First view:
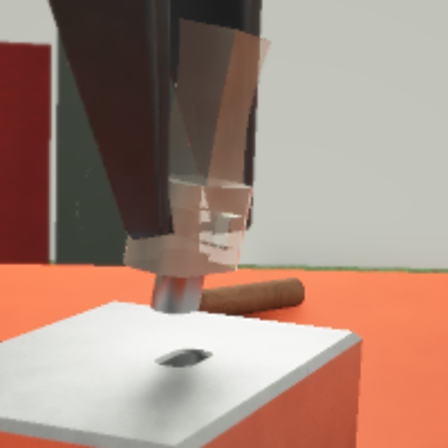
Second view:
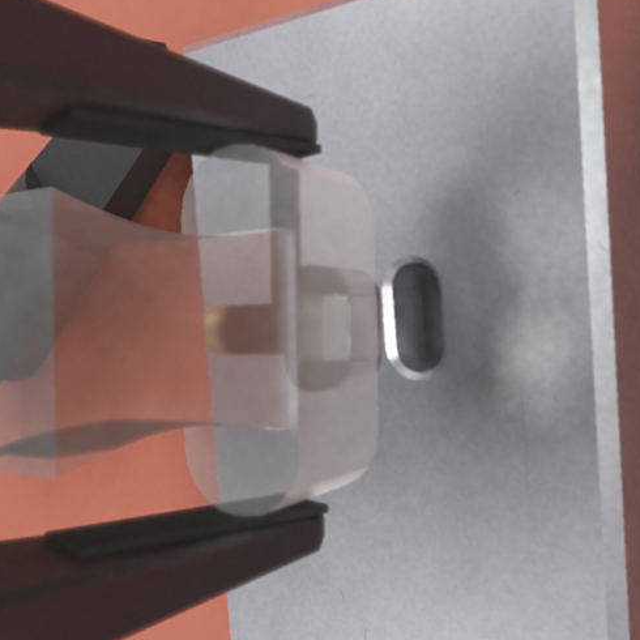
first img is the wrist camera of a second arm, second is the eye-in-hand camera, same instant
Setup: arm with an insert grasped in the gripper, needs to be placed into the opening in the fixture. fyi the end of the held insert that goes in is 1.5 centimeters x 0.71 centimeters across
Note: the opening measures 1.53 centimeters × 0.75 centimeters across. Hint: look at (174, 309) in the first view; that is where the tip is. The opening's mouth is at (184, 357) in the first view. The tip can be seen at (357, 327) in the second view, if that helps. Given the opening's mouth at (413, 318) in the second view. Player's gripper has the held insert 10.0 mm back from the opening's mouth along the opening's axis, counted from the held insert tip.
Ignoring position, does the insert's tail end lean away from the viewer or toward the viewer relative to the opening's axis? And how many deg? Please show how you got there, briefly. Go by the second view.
If it were straight, the insert would be seen about 34° from end-on
It's seen about 26° from end-on
Its tail end leans 34 - 26 = 8° toward the viewer, so its tip points away from the viewer
Final answer: Toward, 8°

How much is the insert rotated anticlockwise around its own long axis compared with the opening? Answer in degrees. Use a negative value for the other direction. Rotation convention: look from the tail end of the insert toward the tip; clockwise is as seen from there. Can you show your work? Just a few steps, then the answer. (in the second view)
Across its tip, its midline runs from (356, 273) to (358, 381)
Matched to the opening, that would run from (356, 273) to (358, 381)
So it's rolled about 0°
Final answer: 0

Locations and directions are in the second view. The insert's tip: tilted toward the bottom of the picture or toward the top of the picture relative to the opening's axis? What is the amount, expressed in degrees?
Down, 5°

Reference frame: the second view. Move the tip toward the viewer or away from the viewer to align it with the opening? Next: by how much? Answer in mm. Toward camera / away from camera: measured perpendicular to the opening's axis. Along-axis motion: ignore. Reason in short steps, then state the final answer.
The second view: tip at (357, 327), opening at (413, 318)
The first view: tip at (174, 309), opening at (184, 357)
Let g be the gap along the axis, d the offset away from the second view's camera, and s the offset downward in the second view
s ≈ -0.3 mm
In the second view it looks 7.3 mm out along the axis: 0.5 g + 0.86 d = 7.3
In the first view it looks 10.0 mm out along the axis: 0.97 g + 0.06 d - 0.23 s = 10.0
Solving: g = 10.1 mm, d = 2.6 mm
Final answer: Toward, 2.6 mm
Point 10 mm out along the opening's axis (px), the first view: (185, 311)
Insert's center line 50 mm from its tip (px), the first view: (219, 71)
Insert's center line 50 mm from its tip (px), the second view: (77, 332)
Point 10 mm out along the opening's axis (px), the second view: (374, 326)
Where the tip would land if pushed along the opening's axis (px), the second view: (397, 319)
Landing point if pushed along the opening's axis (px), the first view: (172, 356)

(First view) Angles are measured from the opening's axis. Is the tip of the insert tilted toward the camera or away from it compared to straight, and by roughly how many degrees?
Toward the camera, 2°
